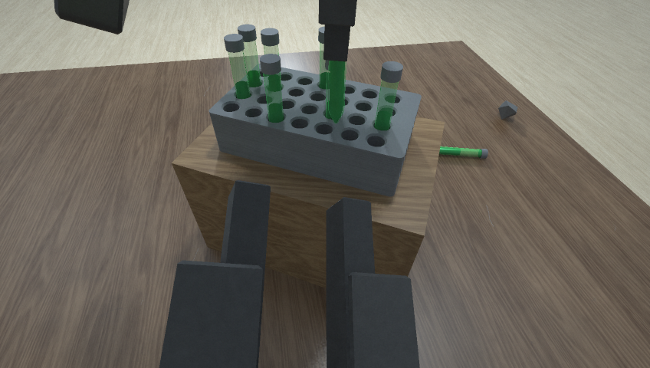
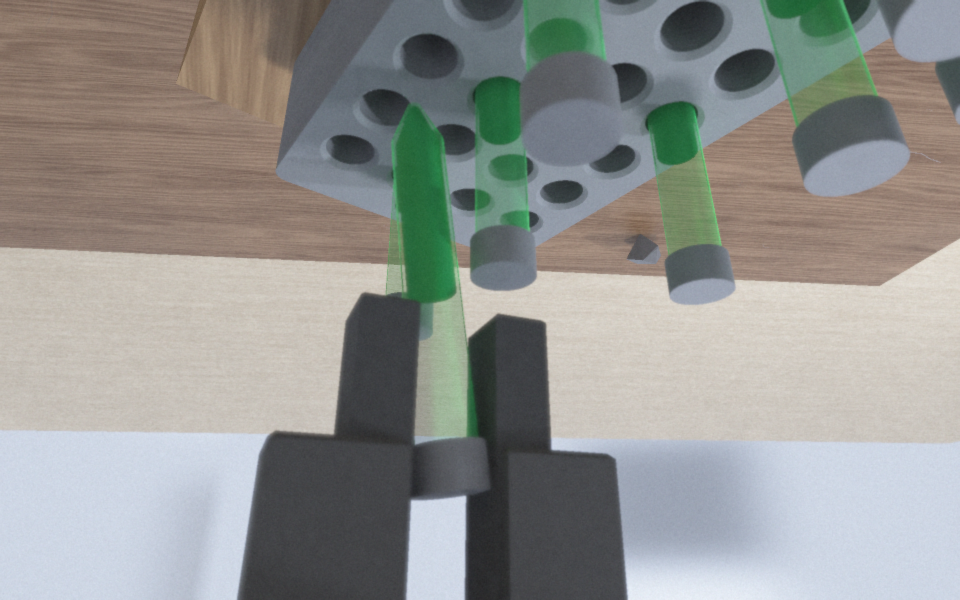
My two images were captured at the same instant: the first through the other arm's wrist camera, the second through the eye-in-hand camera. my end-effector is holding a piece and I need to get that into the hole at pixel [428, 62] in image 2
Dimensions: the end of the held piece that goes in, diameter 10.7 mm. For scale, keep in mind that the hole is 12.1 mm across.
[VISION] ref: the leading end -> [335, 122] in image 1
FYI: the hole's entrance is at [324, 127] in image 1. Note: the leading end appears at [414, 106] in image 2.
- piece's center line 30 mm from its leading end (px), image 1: [337, 80]
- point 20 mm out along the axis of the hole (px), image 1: [324, 103]
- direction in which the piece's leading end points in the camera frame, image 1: [0.00, 0.77, 0.64]
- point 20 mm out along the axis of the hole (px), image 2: [425, 139]
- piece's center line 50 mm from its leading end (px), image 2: [435, 326]
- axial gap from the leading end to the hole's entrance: 5 mm
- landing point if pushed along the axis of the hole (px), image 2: [415, 87]
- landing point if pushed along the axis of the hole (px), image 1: [335, 129]
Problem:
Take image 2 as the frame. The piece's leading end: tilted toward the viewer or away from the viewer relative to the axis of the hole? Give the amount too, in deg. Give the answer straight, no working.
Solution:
0 degrees
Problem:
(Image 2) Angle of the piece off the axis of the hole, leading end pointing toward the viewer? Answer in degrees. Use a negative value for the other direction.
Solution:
0
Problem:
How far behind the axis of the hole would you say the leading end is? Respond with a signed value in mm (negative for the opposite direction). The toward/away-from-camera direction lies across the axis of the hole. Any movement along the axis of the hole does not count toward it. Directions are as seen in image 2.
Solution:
7
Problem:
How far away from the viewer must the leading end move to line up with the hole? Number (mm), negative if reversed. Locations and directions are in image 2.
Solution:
-7
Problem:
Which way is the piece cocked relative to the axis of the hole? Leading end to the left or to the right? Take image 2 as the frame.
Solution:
left
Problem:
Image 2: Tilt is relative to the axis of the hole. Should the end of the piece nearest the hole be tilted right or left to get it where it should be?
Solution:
right
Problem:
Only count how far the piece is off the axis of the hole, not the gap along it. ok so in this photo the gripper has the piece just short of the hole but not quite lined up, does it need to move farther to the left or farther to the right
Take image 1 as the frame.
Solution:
farther to the left
